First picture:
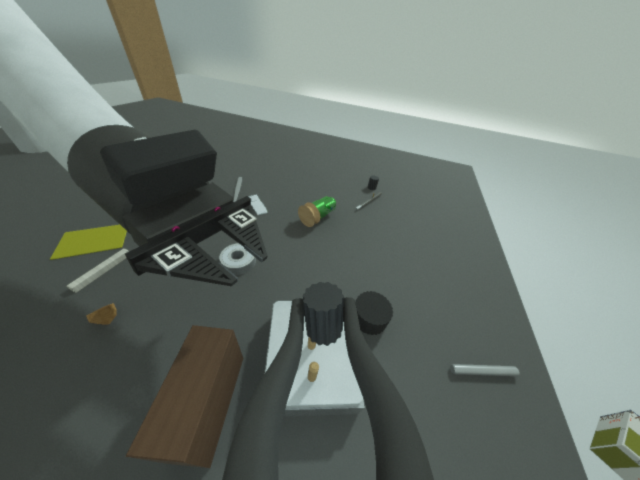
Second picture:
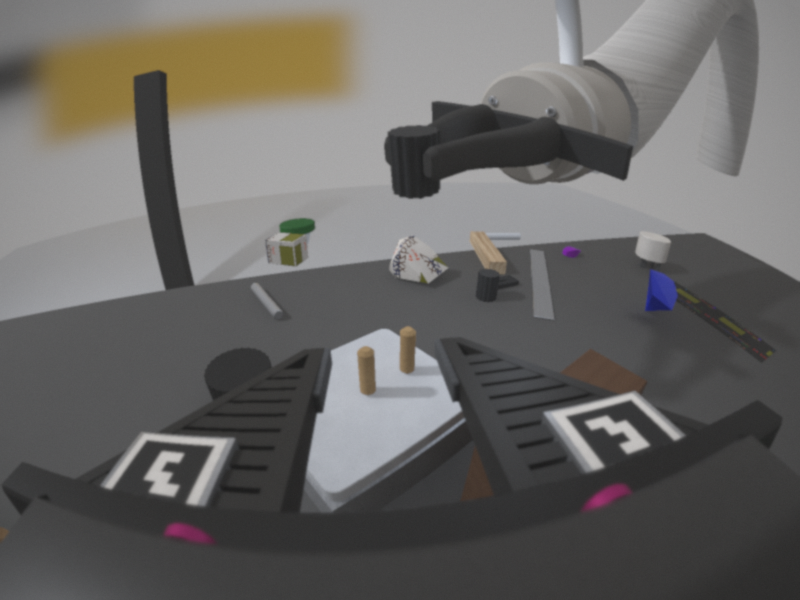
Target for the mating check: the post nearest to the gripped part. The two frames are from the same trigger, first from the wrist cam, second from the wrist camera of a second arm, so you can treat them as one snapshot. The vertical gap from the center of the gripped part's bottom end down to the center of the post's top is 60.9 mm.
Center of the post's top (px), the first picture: (314,366)
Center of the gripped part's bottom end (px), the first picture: (324,329)
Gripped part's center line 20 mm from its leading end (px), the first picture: (323,300)
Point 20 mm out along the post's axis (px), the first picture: (316,354)
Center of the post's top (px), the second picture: (408,328)
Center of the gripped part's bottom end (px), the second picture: (416,189)
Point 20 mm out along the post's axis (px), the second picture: (409,288)
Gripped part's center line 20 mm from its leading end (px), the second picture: (413,138)
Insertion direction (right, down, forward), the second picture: [-0.01, 0.89, 0.46]
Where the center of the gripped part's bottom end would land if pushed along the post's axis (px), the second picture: (412,326)
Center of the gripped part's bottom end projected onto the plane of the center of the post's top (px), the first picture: (314,370)
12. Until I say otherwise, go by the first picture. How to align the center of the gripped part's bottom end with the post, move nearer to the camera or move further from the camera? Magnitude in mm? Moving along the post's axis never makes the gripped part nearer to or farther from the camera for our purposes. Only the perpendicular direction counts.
Further, 2.8 mm
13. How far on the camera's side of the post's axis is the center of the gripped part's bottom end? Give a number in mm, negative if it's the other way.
2.8
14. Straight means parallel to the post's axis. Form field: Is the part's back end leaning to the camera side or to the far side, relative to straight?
The back end leans 10° to the far side.
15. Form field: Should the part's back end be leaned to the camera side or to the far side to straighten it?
The back end should be leaned 10° to the camera side.
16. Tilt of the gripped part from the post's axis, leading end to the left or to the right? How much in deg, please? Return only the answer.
Right, 9°
